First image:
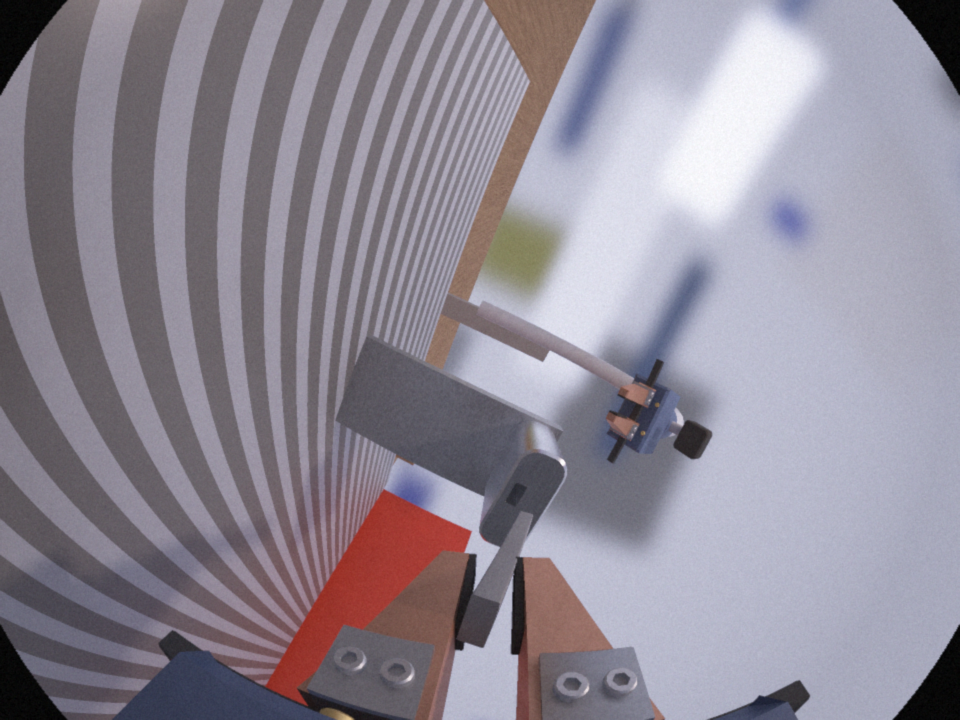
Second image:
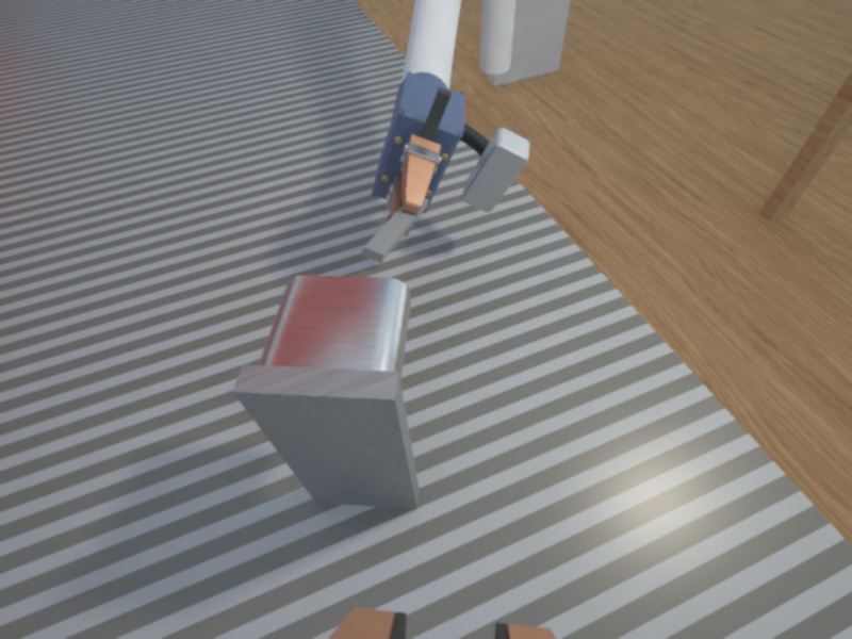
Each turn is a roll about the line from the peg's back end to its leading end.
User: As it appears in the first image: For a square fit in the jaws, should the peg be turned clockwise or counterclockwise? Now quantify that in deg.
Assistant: counterclockwise, 11°
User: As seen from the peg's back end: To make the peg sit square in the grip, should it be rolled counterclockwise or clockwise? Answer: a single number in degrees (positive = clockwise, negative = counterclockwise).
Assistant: -11
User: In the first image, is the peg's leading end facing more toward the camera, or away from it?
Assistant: away
